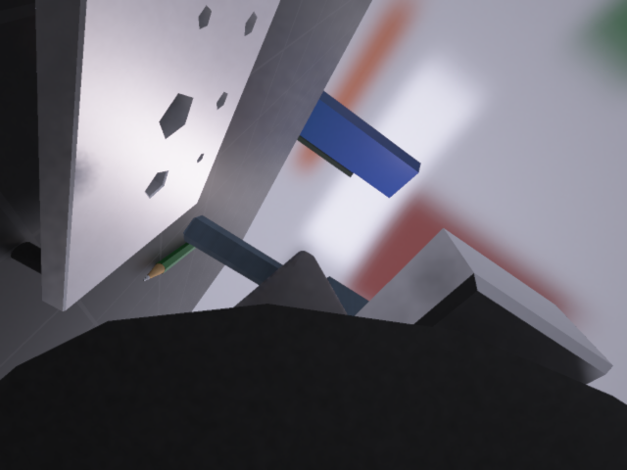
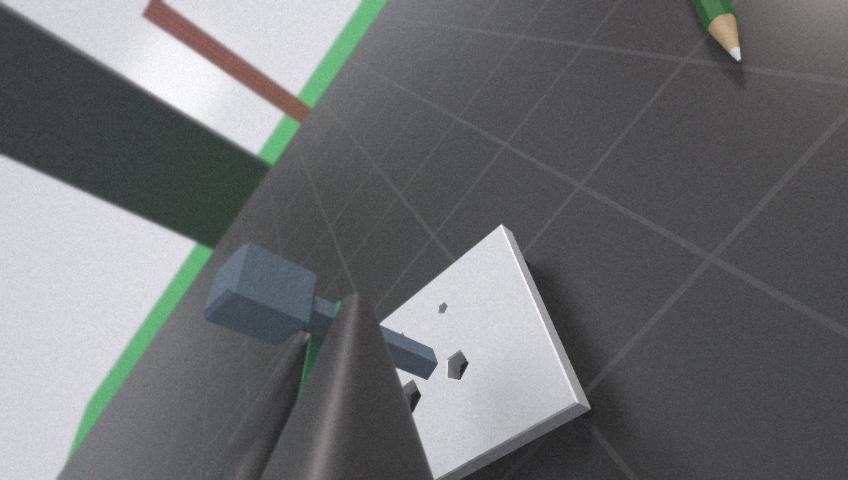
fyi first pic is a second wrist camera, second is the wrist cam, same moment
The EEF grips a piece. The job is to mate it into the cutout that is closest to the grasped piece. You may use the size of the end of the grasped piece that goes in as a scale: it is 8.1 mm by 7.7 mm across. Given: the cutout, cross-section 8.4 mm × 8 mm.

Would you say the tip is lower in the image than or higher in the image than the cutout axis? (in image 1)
Lower
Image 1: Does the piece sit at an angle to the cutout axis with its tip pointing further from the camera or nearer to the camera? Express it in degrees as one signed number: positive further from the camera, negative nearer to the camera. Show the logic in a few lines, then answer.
If it were straight, the piece would be seen about 78° from end-on
It's seen about 78° from end-on
Its rear end leans 78 - 78 = 0°
=> 0
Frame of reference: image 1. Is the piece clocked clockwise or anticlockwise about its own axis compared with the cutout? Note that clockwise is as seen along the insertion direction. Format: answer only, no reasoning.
Clockwise
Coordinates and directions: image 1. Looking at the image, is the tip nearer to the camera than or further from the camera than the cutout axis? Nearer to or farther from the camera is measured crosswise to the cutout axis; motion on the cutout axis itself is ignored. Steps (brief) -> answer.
Image 1: tip at (190, 226), cutout at (157, 183)
Image 2: tip at (428, 365), cutout at (456, 366)
Let g be the gap along the axis, d the offset away from image 1's camera, and s the offset downward in image 1
s ≈ 4.7 mm
In image 1 it looks 11.9 mm out along the axis: 0.94 g + 0.35 d - 0.01 s = 11.9
In image 2 it looks 2.6 mm across the axis (down is positive): -1.0 d - 0.02 s = 2.6
Solving: g = 13.7 mm, d = -2.7 mm
=> Nearer
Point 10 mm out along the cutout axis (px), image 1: (190, 205)
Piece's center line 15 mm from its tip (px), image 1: (240, 256)
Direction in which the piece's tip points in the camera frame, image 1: [-0.83, -0.54, -0.14]
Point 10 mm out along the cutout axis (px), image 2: (431, 355)
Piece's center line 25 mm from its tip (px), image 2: (350, 332)
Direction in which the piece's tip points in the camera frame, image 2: [0.72, 0.45, 0.54]
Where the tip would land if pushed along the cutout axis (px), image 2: (463, 379)
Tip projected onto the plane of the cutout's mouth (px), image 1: (142, 196)
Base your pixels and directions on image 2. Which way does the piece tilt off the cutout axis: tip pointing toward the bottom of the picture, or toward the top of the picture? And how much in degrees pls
0 degrees
